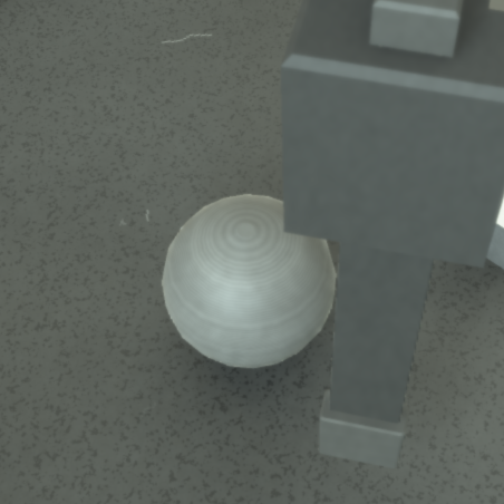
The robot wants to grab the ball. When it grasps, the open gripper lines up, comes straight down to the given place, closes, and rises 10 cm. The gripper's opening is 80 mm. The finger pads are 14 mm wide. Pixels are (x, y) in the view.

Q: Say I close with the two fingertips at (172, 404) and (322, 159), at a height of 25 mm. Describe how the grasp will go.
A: It's held firmly, and lifts cleanly.
